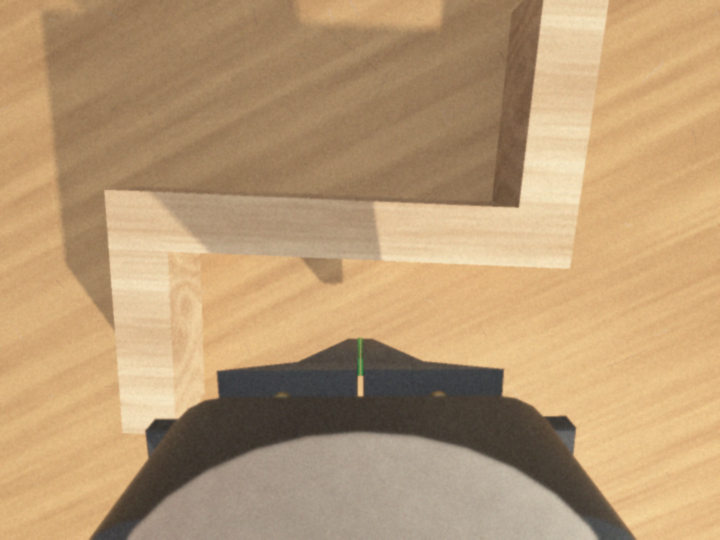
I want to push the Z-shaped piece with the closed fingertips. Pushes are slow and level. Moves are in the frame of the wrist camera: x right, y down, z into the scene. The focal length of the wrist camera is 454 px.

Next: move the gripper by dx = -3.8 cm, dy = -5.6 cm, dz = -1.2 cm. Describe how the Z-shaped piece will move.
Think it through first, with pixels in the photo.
The push goes from (360, 345) to (247, 185).
In the photo, it goes mostly up.
The center of mass is at (343, 224).
The push's line passes left of the center of mass.
Pushing up, left of the center of mass, turns it clockwise.
Answer: It slides, and turns clockwise by about 15° (seen from above).
